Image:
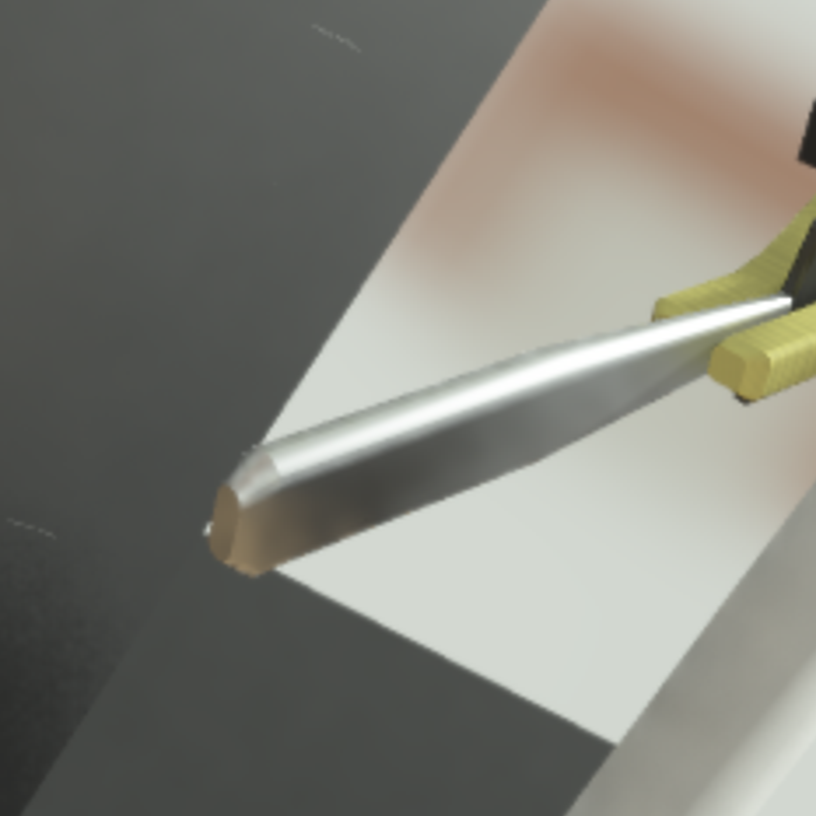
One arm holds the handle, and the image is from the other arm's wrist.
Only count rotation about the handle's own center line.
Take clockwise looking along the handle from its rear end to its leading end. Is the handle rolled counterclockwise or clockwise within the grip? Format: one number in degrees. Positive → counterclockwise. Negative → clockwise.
+7

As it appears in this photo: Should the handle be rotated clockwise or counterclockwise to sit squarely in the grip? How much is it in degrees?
counterclockwise, 7°
